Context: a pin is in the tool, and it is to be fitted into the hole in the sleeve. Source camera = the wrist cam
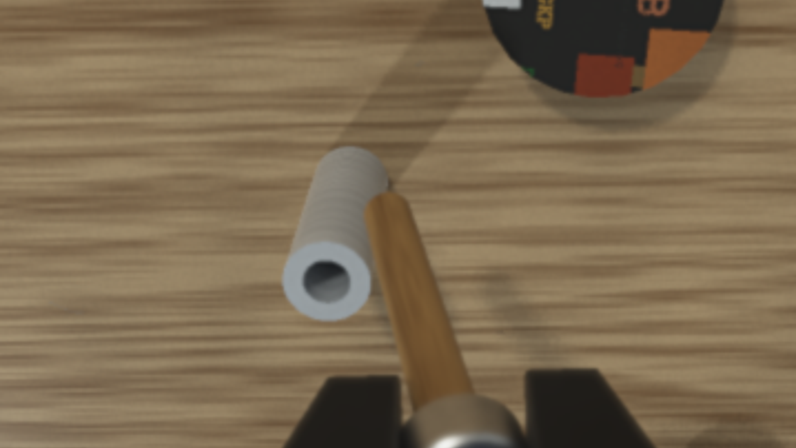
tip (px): (387, 214)
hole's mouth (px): (326, 281)
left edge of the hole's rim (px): (302, 277)
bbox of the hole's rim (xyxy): [302, 260, 350, 303]
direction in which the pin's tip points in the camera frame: [-0.18, -0.37, 0.91]
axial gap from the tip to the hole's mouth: 10.9 mm
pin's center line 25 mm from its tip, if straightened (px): (374, 296)

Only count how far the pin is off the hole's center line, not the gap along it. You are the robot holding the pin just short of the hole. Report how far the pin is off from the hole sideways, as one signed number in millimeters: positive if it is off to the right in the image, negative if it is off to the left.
+6.9 mm

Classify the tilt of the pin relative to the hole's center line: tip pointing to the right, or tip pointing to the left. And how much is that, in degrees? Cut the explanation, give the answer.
11° left

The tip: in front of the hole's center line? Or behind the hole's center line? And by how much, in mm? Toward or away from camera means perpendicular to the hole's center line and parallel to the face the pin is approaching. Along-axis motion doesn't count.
18.5 mm in front
